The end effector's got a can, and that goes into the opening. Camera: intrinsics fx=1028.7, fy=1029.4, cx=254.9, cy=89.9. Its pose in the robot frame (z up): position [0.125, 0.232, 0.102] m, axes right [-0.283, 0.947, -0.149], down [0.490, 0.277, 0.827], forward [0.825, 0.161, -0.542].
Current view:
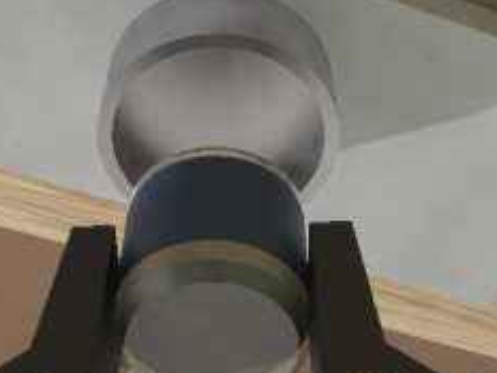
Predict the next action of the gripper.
It's lined up and straight, so slide it straight in.
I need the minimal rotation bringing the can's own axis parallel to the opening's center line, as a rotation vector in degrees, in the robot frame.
[0, 0, 0]
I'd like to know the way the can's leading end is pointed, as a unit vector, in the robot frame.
[0.44, -0.02, -0.90]
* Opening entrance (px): (218, 140)
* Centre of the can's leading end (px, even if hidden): (216, 210)
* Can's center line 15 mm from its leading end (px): (214, 276)
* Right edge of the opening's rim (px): (324, 143)
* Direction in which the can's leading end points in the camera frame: [-0.01, -0.53, 0.85]
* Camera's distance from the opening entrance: 17.6 cm
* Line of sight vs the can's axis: 39°
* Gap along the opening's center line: 19.1 mm
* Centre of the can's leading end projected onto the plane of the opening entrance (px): (218, 140)
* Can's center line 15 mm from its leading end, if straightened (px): (214, 276)
